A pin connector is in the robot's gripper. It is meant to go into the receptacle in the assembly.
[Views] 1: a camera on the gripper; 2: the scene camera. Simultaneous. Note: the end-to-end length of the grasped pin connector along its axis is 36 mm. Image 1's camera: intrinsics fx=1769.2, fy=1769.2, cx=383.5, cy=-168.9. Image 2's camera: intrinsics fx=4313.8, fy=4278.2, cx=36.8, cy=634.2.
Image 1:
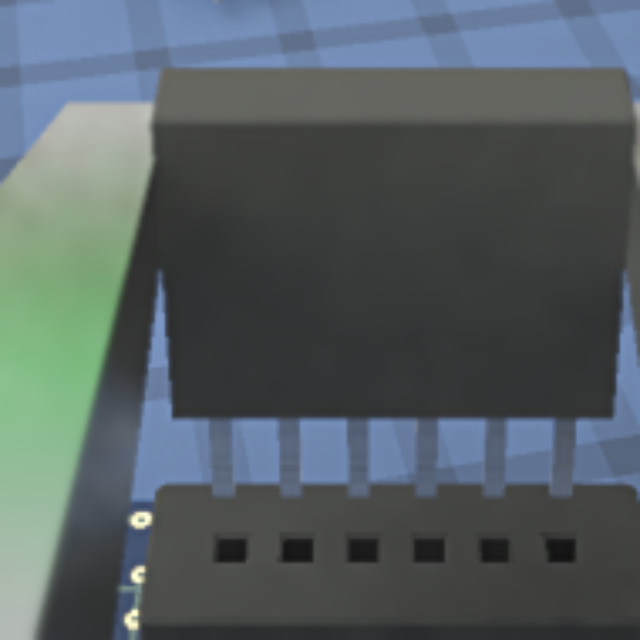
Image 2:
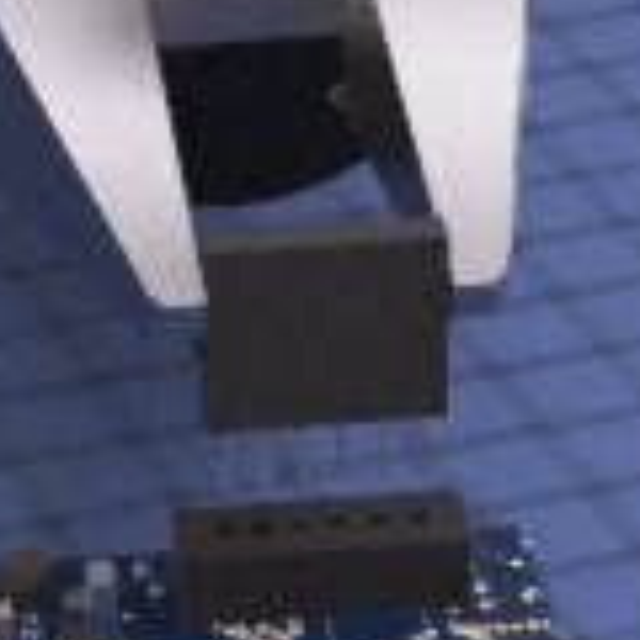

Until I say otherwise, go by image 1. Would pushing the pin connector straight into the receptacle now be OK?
Yes. It's lined up and straight, so push it straight in.
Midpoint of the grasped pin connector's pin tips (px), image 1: (392, 488)
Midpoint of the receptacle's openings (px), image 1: (396, 547)
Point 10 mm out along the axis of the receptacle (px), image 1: (397, 453)
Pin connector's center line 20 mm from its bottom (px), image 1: (392, 284)
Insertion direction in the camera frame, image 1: [0.00, 0.89, 0.46]
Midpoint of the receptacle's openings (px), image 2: (320, 522)
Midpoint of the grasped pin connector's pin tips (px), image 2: (323, 480)
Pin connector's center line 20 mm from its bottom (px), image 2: (323, 347)
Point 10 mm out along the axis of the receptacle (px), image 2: (320, 457)
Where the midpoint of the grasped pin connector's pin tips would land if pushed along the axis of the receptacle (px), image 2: (323, 522)
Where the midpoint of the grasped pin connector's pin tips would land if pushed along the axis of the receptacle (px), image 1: (392, 547)
